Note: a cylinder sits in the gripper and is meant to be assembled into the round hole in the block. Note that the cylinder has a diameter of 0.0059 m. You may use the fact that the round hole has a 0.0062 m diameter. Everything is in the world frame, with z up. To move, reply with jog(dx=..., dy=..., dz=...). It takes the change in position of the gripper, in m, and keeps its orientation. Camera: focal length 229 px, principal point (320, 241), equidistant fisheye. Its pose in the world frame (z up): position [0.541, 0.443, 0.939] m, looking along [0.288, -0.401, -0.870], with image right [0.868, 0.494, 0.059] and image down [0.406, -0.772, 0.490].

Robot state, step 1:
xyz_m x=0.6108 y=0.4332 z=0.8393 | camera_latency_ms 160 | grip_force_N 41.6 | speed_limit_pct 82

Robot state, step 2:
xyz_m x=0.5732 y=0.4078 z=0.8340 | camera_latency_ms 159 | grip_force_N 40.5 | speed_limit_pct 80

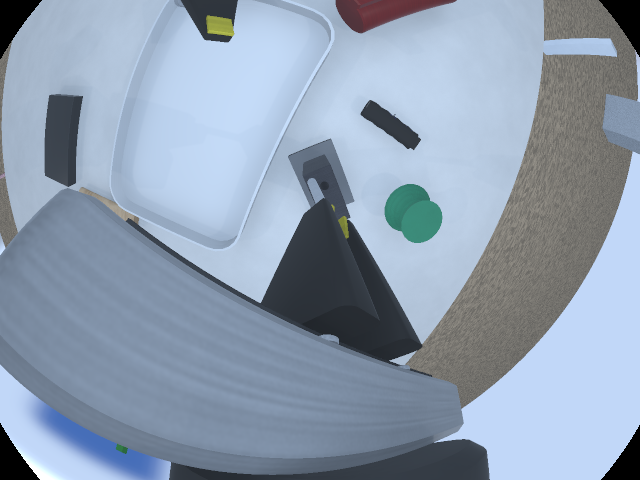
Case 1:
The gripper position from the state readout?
x=0.5732 y=0.4078 z=0.8340
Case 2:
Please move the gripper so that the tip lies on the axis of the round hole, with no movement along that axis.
jog(dx=0.0089, dy=0.0017, dz=0.0000)
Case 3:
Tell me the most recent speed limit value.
80%
